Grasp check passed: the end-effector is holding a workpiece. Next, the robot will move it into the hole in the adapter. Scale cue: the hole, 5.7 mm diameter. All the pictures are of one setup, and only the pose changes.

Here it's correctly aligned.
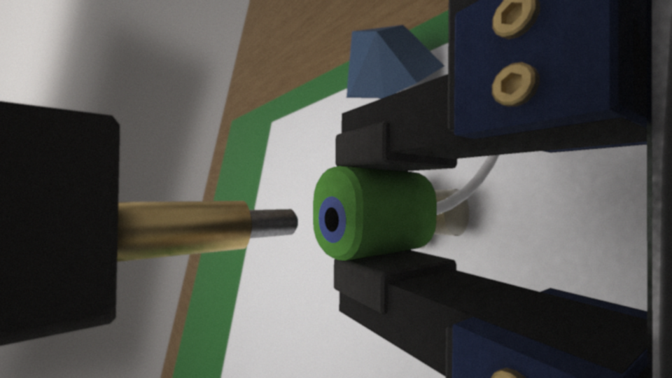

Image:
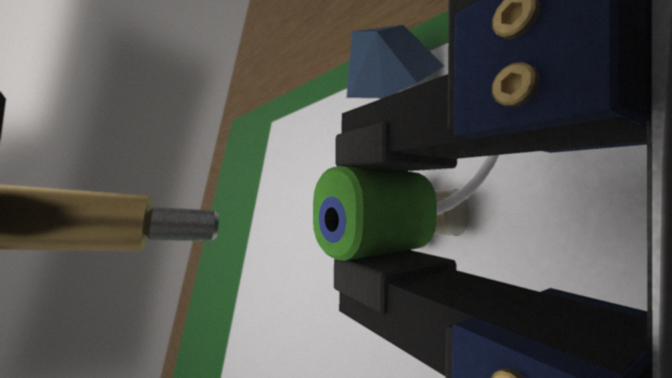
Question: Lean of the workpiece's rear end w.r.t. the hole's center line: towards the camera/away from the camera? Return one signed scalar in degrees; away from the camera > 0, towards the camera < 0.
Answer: +10.0
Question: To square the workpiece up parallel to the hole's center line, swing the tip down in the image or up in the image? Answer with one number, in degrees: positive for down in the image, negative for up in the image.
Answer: -6.0
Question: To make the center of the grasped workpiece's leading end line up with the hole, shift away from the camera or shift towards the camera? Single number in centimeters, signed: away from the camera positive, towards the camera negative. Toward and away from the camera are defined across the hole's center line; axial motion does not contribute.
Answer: 0.0
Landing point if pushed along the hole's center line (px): (331, 219)

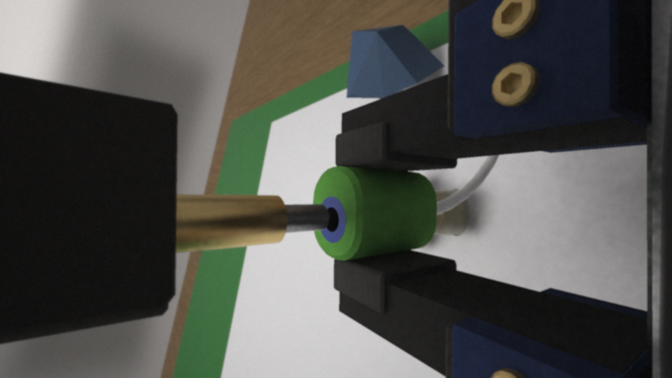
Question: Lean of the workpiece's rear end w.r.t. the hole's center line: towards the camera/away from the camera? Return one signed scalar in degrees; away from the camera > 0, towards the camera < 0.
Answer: -0.1
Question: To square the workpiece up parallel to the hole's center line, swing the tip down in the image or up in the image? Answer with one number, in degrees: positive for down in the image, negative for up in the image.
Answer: -0.2
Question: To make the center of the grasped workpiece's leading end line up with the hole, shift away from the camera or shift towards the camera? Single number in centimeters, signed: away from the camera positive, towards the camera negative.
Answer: +0.4
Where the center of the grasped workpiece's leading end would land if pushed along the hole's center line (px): (342, 216)
